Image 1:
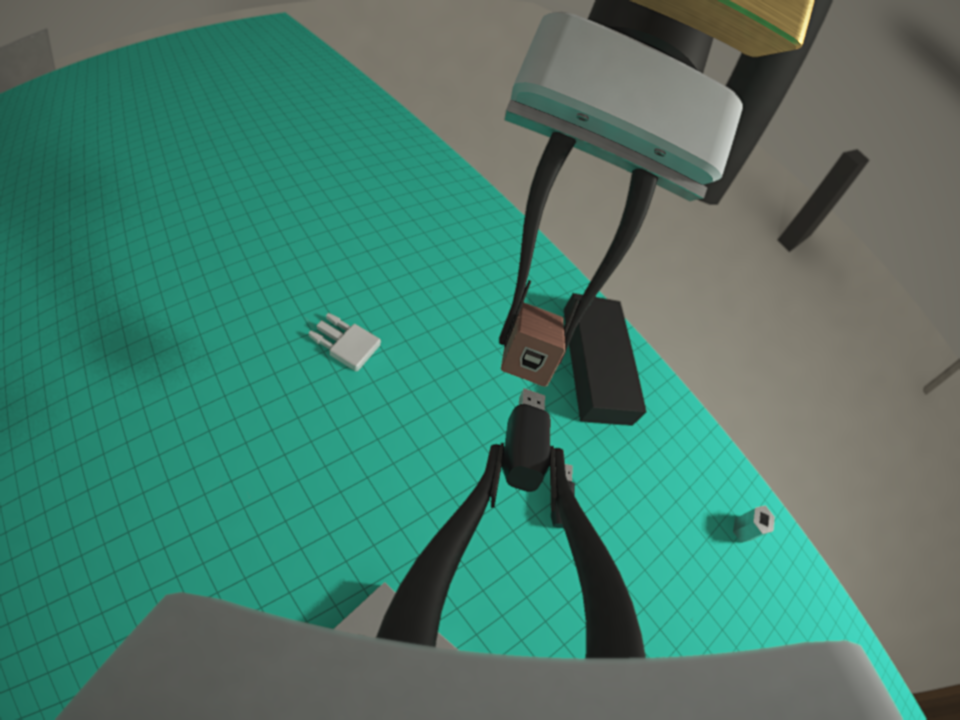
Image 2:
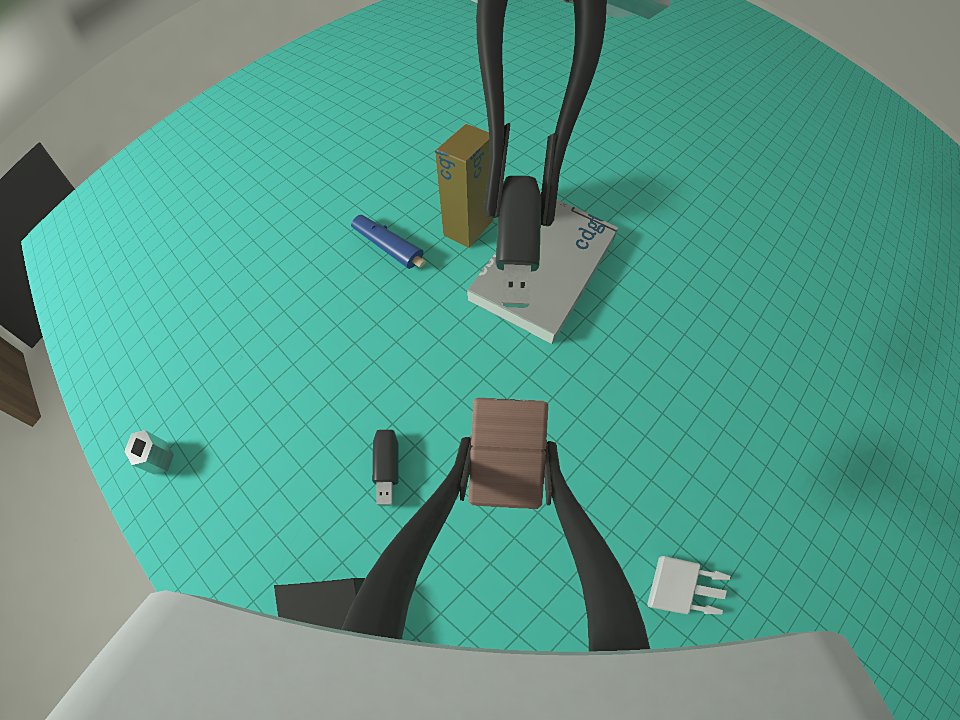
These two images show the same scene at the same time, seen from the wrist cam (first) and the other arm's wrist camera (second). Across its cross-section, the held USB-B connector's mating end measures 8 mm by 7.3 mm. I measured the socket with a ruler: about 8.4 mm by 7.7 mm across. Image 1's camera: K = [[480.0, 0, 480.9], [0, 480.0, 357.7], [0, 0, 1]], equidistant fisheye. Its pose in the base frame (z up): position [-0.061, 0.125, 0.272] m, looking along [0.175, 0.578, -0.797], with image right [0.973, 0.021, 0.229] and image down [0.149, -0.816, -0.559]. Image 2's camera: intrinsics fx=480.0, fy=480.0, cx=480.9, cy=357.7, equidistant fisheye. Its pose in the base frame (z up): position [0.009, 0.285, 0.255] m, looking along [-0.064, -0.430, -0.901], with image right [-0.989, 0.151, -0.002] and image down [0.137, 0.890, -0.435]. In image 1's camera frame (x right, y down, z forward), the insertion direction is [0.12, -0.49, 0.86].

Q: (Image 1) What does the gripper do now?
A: It's lined up and straight, so guide it straight in.
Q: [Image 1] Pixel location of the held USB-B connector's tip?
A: (530, 399)
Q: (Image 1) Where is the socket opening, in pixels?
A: (532, 360)
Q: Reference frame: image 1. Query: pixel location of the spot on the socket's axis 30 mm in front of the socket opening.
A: (530, 402)
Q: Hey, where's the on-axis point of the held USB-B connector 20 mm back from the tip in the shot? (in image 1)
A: (528, 434)
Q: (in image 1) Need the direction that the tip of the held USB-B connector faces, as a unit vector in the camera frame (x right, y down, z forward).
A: [0.12, -0.49, 0.86]
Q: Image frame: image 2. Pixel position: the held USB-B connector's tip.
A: (515, 305)
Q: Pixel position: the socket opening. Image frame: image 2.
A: (511, 399)
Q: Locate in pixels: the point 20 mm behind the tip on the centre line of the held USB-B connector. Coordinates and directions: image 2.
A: (518, 242)
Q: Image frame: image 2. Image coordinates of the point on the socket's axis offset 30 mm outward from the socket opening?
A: (515, 299)
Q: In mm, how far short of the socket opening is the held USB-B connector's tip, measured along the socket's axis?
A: 28 mm
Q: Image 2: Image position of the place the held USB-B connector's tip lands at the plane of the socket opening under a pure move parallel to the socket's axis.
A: (511, 399)
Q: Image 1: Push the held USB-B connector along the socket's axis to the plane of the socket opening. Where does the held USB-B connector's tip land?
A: (532, 359)
